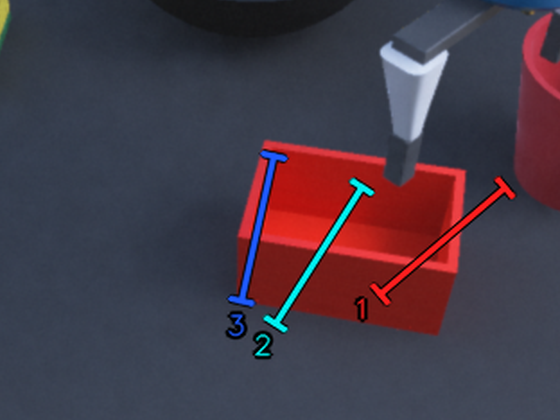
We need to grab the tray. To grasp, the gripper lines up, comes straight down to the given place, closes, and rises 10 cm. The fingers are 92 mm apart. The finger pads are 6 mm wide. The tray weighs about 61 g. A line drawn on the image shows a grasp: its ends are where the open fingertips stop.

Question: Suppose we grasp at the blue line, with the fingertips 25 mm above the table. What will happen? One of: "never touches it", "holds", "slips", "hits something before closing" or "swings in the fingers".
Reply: holds
